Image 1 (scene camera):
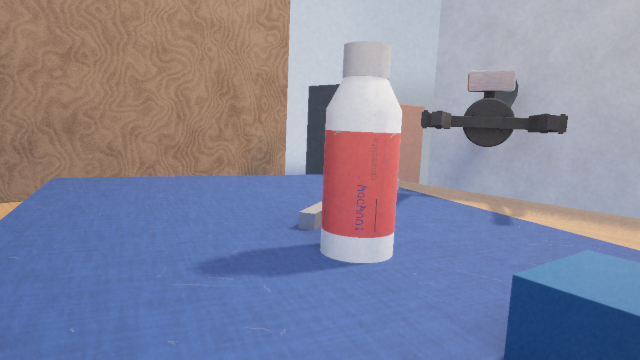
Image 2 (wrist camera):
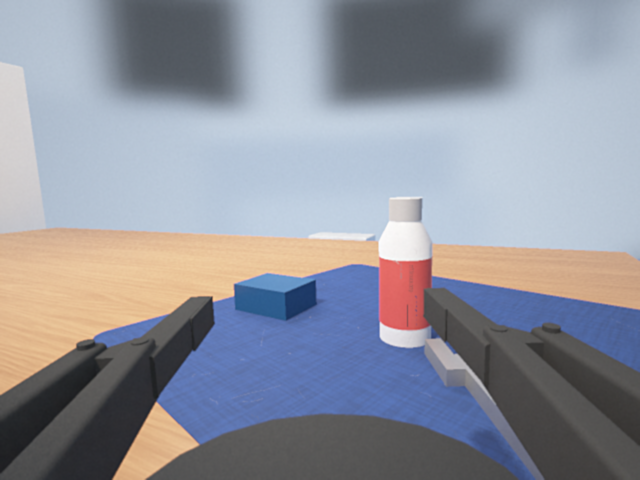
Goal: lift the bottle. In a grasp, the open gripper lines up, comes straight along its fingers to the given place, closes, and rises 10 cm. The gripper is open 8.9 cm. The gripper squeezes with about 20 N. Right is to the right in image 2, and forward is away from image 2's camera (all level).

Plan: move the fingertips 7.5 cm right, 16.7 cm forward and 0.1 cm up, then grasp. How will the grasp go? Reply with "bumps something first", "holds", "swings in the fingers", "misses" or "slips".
holds

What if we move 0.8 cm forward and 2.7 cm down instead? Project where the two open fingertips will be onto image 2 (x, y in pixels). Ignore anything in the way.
(223, 360) and (417, 353)

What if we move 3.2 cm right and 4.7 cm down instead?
(293, 409) and (493, 401)

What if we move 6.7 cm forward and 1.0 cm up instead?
(244, 256) and (392, 251)

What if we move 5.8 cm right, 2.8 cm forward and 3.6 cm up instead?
(344, 215) and (527, 209)
